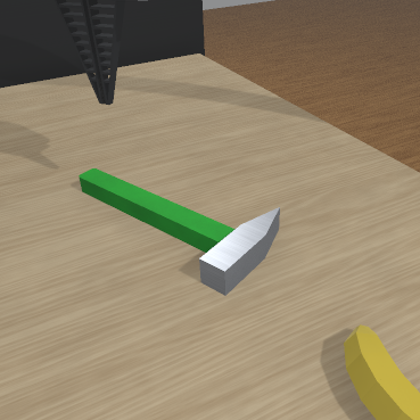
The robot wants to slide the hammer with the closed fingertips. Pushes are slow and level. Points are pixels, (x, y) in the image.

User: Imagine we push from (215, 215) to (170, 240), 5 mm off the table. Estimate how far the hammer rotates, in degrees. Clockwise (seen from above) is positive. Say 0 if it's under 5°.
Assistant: -30
